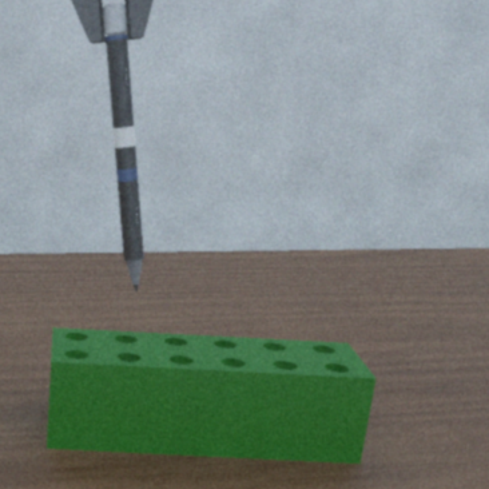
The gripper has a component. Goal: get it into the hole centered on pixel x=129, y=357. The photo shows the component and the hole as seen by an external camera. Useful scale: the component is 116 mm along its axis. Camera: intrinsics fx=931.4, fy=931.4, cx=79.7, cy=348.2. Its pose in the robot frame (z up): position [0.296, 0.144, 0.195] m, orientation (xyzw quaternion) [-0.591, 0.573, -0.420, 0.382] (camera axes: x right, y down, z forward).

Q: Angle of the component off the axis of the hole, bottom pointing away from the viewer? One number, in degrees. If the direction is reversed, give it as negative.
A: -3
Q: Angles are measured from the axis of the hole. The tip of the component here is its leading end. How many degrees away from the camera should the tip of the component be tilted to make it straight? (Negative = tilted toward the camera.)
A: 3°
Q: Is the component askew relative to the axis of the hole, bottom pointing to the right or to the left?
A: Right
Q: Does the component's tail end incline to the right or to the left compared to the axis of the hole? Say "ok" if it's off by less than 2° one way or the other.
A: Left
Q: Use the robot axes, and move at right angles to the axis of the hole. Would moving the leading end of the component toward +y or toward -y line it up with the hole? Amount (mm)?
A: 0 mm
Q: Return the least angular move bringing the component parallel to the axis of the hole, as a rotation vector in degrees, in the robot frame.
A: [9, -4, 0]
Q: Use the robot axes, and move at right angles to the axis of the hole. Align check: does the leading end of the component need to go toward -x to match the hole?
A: No
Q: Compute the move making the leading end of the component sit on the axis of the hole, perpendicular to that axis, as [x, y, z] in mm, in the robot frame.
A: [12.7, -0.3, 0.0]
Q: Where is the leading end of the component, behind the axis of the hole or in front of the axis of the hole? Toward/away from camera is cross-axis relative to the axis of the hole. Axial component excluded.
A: In front
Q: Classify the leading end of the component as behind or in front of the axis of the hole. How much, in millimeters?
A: In front, 13 mm
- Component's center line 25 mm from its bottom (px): [131, 234]
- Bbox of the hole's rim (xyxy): [116, 352, 141, 361]
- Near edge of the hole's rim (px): [128, 361]
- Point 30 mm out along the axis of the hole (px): [134, 294]
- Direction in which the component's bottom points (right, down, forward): [0.09, 0.95, 0.29]
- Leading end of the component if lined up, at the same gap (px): [135, 283]
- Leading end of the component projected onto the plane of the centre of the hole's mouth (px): [130, 367]
